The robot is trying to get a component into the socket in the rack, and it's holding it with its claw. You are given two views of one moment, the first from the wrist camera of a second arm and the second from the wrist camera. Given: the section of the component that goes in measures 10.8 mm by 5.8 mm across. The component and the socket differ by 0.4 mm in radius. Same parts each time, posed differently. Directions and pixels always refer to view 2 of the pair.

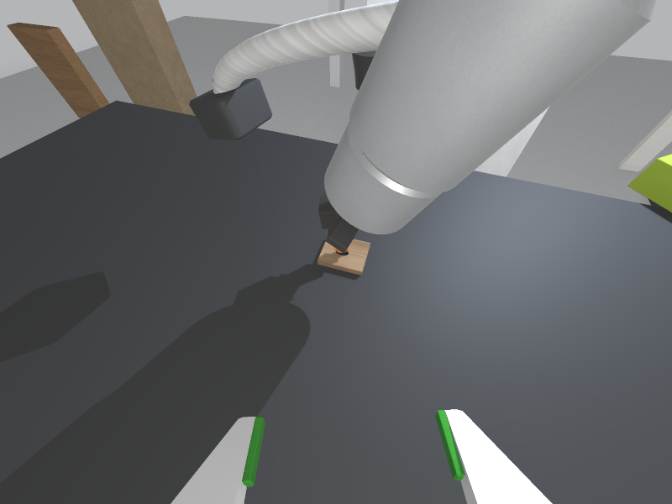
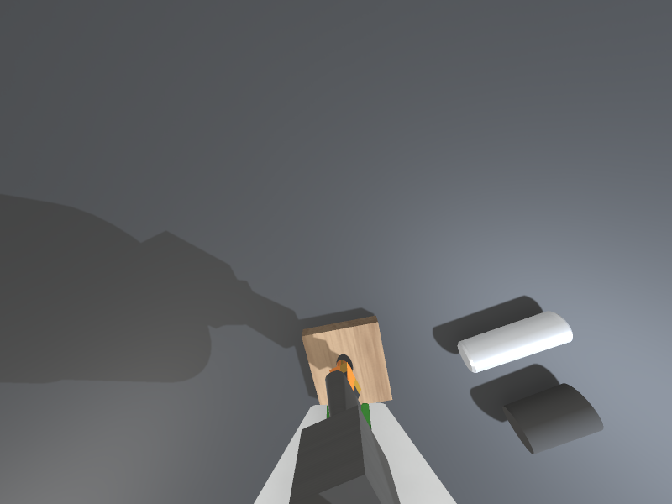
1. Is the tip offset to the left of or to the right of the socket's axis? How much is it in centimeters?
0.0 cm
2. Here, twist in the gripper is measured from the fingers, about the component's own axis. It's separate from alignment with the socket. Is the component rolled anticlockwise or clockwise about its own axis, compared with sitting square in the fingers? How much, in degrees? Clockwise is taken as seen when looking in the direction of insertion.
24 deg anticlockwise
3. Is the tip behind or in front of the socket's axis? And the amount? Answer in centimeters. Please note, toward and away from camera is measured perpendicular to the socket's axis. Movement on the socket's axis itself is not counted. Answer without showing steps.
0.0 cm
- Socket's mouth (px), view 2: [344, 366]

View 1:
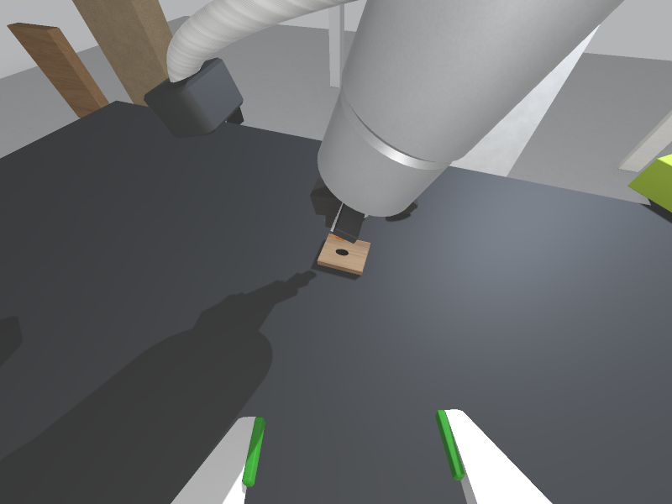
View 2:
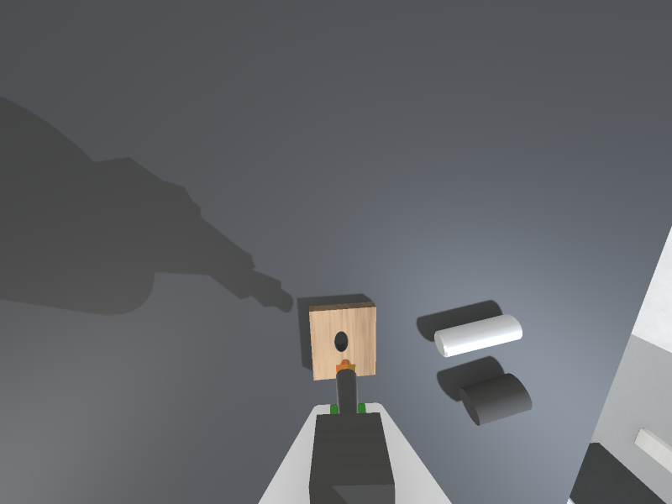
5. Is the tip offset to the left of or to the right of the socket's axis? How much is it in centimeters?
0.0 cm
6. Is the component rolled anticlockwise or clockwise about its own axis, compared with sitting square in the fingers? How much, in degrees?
0 deg
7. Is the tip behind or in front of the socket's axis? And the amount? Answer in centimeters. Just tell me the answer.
0.0 cm
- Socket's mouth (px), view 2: [341, 341]

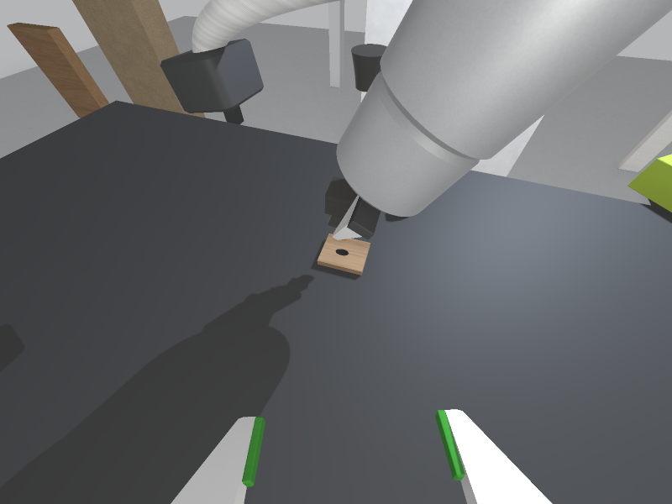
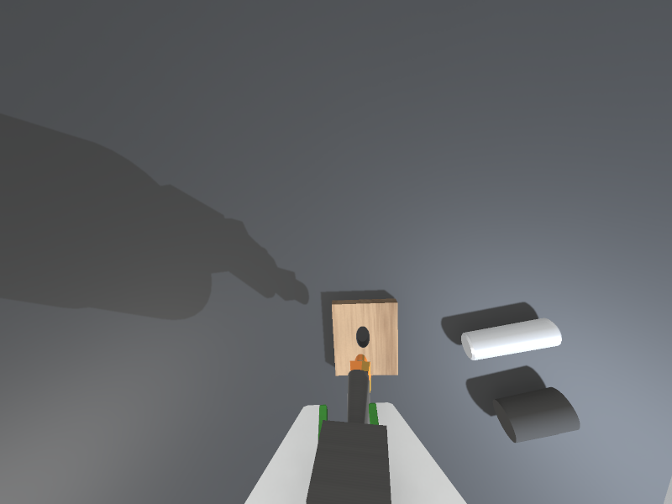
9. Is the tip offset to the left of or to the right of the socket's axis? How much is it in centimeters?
0.2 cm left
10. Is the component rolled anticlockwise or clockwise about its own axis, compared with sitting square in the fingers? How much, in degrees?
0 deg
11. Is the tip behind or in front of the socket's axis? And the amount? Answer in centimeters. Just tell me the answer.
0.0 cm
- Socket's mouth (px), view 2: [362, 337]
